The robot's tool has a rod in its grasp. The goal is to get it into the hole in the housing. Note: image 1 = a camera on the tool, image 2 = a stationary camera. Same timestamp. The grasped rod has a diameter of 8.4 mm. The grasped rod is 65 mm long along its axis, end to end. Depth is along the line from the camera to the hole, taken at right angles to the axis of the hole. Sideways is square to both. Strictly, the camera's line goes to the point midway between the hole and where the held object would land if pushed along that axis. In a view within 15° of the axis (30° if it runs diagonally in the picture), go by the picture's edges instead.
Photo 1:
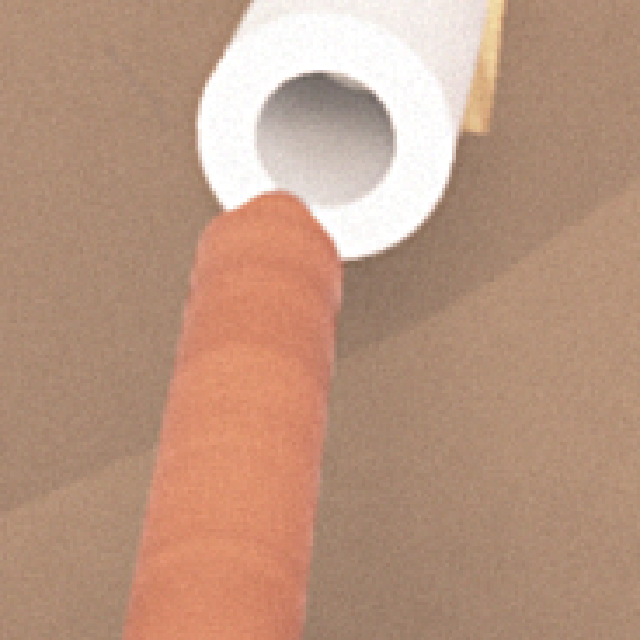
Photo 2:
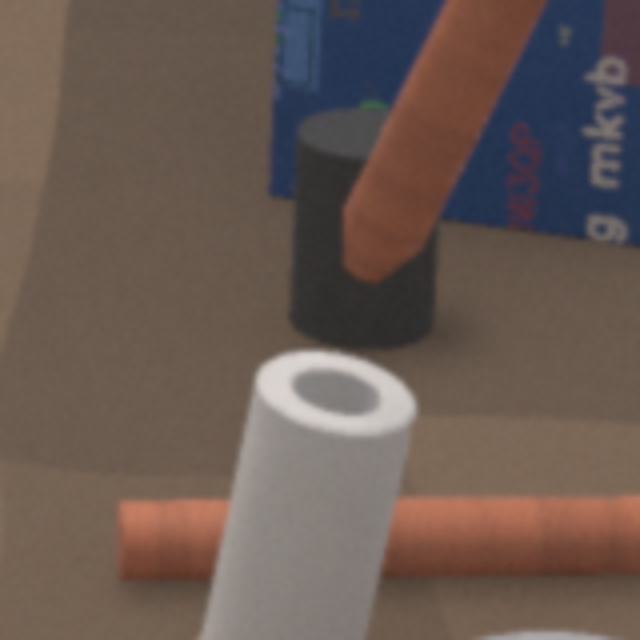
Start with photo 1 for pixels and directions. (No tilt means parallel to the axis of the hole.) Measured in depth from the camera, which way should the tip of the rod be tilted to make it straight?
Away from the camera
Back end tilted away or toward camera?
away
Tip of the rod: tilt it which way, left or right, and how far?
7° to the right
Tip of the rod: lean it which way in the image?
Right
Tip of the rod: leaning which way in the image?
Left
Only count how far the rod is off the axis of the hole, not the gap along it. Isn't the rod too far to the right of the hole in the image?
No
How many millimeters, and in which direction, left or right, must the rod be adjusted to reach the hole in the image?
1.0 mm, right
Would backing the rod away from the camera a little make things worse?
Yes
